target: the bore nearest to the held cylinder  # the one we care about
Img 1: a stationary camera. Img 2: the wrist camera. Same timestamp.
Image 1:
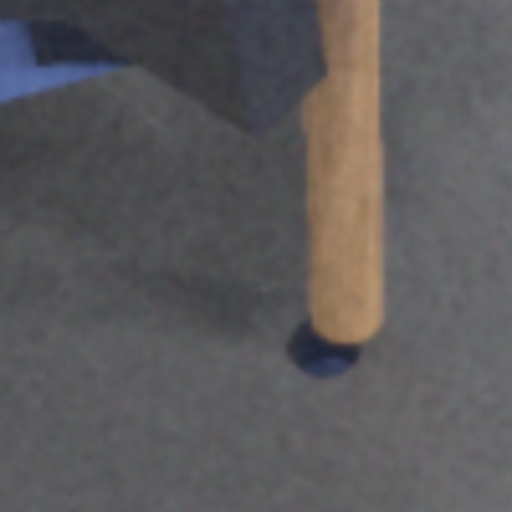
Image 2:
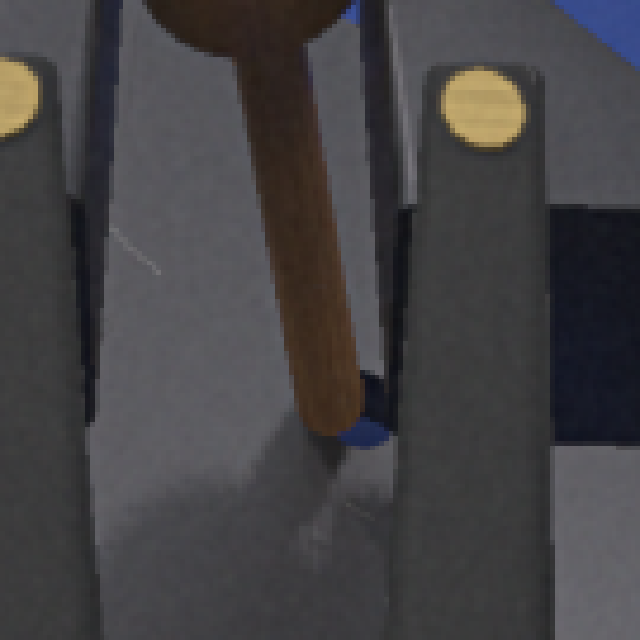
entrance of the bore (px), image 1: [324, 346]
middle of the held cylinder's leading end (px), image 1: [346, 314]
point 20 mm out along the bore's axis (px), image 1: [304, 202]
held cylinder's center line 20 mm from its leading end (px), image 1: [343, 154]
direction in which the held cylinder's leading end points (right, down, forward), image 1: [-0.07, 0.49, 0.87]
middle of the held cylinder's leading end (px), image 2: [329, 397]
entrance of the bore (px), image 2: [362, 408]
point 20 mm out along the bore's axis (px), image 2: [358, 241]
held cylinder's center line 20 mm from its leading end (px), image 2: [300, 230]
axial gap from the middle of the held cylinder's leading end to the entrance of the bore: 1.5 mm
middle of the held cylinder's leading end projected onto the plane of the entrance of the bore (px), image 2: [329, 409]
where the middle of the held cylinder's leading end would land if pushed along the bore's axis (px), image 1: [347, 325]

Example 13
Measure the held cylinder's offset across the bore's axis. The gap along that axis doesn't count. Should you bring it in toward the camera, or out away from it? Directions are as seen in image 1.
In toward the camera

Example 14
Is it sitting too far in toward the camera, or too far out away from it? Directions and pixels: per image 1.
Too far out away from it

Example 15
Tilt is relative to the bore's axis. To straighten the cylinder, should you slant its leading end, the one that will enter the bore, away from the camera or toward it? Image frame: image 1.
away

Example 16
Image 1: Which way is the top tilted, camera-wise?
Away from the camera.

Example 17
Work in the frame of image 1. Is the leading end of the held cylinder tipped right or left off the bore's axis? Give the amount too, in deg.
4.0° left

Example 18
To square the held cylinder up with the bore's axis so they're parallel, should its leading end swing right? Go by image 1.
yes
